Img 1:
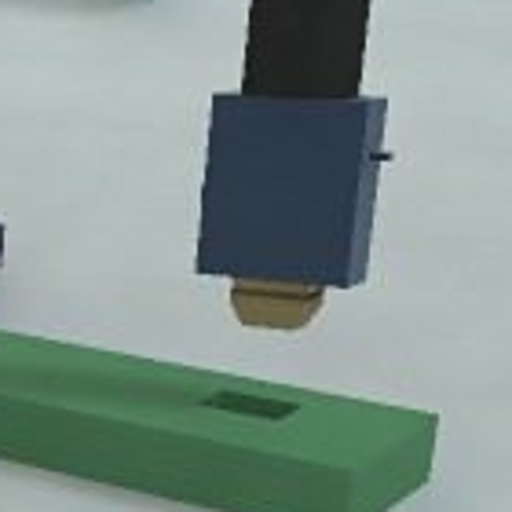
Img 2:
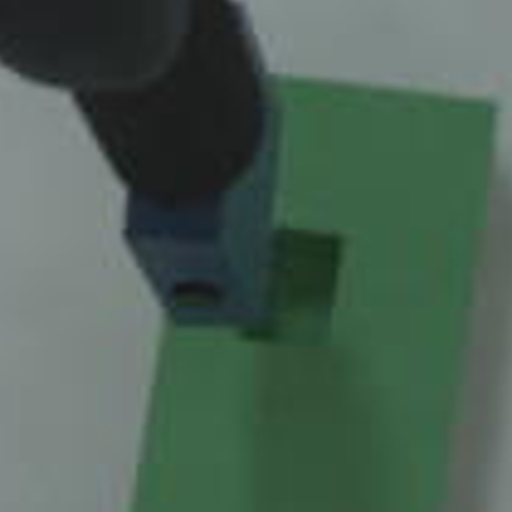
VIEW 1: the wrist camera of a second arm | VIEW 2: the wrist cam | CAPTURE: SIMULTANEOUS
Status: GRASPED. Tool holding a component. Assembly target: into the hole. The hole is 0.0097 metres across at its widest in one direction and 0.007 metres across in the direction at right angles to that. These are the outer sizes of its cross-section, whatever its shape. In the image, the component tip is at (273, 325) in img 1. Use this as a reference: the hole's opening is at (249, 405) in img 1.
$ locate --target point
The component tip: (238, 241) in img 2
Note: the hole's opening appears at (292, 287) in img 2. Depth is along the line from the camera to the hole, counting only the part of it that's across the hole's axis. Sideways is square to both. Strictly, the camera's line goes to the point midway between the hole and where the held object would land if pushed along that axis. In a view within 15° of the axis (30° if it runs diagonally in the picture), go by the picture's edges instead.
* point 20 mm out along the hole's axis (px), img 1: (269, 239)
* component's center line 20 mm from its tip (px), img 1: (292, 153)
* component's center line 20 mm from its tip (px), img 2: (198, 152)
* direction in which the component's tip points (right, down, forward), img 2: [0.21, 0.18, 0.96]
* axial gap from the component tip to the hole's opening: 8.8 mm
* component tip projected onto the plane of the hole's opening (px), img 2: (242, 279)
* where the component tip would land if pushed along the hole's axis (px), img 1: (265, 396)
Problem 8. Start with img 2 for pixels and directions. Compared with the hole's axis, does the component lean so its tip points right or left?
right
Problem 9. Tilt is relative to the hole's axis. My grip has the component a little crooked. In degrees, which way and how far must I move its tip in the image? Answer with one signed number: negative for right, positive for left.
6.2°
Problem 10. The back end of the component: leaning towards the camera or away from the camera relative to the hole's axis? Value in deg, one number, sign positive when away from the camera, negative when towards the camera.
-1.6
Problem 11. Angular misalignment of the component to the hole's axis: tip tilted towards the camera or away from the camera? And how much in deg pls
1.6 degrees away
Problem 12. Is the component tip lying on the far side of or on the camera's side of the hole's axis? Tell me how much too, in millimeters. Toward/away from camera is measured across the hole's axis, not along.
1.0 mm to the far side
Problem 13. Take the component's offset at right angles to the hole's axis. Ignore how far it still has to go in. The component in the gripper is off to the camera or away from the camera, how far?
Away from the camera, 1.0 mm.
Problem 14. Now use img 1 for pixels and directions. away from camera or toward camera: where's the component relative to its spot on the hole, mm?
away from camera, 3.6 mm
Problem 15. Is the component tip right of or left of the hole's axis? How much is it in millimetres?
1.6 mm right
